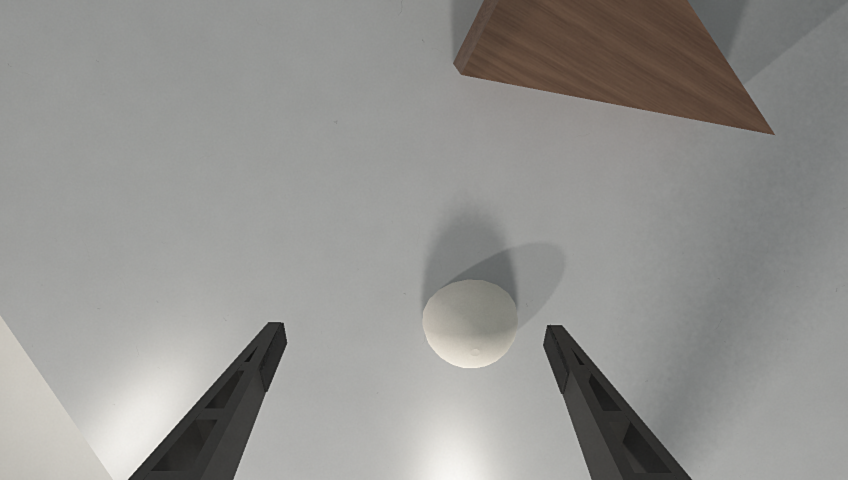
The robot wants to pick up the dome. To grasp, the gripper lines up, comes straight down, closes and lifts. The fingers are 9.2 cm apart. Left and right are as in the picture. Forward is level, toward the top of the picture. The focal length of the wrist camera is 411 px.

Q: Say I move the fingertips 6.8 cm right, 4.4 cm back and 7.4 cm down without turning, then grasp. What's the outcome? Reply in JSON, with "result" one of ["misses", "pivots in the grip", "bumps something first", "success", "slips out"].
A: {"result": "bumps something first"}

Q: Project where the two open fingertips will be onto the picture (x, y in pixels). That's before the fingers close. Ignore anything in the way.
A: (457, 302) and (619, 304)

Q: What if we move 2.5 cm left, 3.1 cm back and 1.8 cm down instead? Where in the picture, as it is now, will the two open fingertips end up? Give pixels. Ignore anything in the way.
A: (249, 361) and (464, 362)

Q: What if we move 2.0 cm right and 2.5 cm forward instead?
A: (335, 272) and (616, 275)

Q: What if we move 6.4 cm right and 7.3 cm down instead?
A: (453, 236) and (632, 238)

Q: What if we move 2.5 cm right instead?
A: (355, 332) and (613, 334)

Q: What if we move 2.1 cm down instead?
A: (300, 297) and (530, 299)

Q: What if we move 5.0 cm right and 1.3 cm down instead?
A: (427, 308) and (665, 311)
